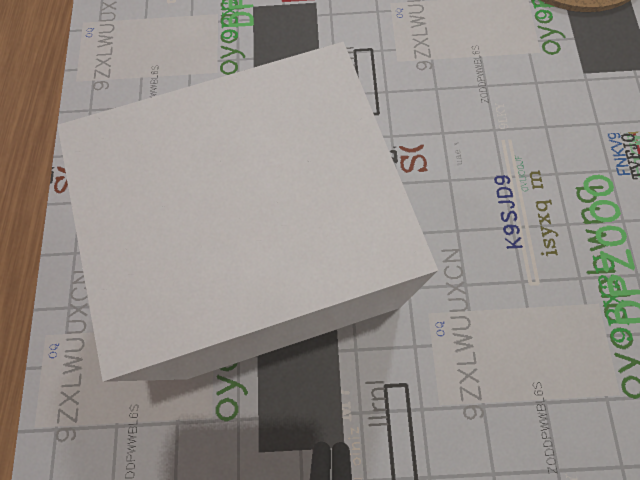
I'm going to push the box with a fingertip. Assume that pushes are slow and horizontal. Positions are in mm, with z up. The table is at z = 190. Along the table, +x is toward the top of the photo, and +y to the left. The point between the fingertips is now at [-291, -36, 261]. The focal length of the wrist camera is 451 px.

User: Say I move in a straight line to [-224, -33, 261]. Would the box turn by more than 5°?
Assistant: Yes

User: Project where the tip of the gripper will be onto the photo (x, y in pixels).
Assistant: [320, 273]

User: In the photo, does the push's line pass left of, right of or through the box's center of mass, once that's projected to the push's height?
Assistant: Right of it

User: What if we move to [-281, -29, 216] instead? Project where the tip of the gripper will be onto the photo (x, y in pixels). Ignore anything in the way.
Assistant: [313, 425]

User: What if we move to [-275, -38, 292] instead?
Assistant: [337, 432]

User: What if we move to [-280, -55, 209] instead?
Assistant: [374, 421]

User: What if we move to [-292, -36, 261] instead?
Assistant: [331, 479]

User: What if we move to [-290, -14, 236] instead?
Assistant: [273, 457]

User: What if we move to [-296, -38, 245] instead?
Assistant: [336, 479]
